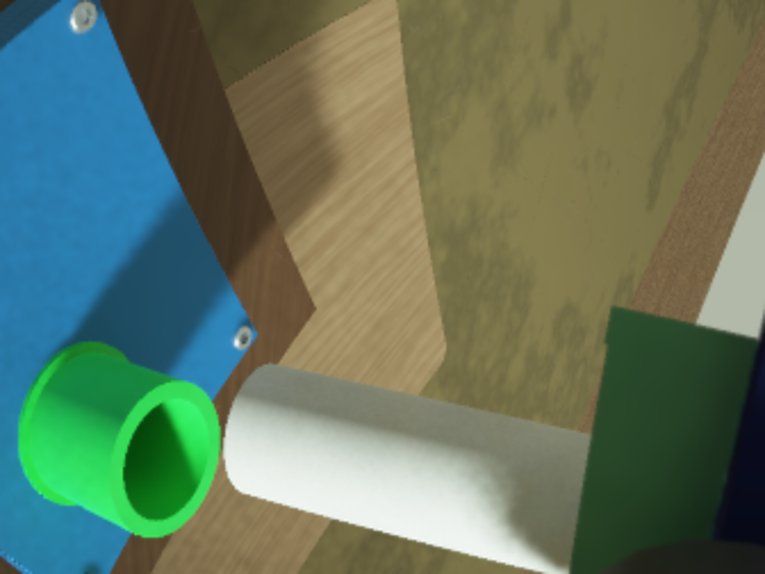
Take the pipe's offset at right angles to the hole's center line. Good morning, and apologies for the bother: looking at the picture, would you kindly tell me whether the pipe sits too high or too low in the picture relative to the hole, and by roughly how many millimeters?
Too high, by 11.5 mm

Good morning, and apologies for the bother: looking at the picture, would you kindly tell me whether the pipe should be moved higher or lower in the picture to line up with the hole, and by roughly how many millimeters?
Lower, by 11.5 mm

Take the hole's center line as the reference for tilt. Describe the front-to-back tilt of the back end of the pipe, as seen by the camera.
Leaning away from the camera

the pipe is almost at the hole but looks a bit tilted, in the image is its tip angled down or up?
its tip is angled down.

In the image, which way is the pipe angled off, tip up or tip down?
Tip down

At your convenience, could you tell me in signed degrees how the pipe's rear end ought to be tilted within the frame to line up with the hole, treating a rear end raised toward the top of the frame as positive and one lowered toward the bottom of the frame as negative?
-4°
